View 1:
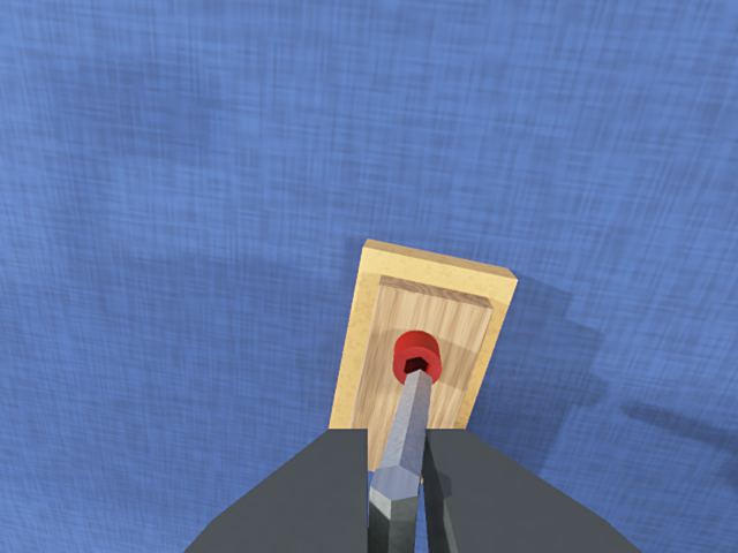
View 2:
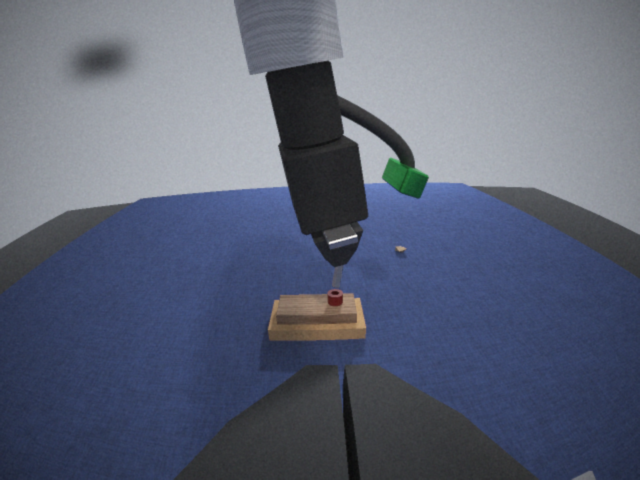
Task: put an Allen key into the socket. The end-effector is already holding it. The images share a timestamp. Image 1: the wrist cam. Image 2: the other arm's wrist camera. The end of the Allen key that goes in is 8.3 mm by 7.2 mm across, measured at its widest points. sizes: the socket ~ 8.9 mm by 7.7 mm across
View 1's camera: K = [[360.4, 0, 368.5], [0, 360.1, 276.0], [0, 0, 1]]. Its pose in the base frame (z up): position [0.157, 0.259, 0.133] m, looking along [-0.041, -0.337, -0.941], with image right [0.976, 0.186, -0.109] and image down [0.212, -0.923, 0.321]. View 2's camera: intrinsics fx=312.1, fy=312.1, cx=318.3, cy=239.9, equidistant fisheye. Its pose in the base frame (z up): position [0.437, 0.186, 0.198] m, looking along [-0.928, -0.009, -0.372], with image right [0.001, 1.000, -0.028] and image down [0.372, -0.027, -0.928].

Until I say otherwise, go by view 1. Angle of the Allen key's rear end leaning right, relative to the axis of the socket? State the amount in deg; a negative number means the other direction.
-6
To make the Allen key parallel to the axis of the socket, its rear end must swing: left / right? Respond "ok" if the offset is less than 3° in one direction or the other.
right
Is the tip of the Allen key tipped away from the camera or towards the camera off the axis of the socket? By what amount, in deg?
away, 12°
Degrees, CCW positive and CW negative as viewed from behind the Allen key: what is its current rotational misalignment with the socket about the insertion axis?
10°
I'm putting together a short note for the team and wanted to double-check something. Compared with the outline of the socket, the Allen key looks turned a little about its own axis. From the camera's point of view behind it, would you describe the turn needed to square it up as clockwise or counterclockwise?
Clockwise
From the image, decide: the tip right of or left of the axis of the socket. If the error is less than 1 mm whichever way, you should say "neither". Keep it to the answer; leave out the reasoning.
neither
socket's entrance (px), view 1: [417, 368]
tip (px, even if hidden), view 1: [419, 382]
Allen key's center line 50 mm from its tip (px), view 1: [392, 514]
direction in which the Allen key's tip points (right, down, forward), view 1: [0.22, -0.12, 0.97]
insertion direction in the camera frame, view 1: [0.11, -0.32, 0.94]
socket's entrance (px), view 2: [335, 293]
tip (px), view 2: [335, 286]
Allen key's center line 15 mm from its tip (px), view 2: [338, 272]
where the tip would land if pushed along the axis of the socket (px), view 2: [335, 293]
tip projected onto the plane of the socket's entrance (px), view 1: [419, 367]
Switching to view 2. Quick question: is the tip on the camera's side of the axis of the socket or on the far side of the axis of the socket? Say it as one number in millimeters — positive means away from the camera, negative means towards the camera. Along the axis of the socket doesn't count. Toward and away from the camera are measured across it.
0
